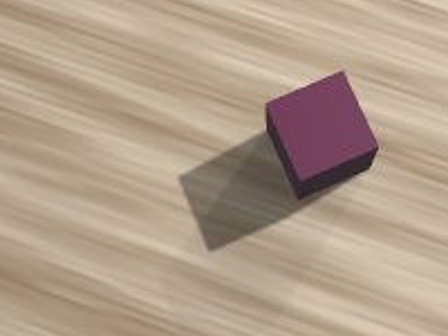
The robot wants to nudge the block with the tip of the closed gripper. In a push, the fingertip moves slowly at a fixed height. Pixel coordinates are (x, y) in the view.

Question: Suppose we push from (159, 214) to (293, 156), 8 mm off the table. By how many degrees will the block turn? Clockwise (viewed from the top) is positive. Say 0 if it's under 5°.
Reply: 0
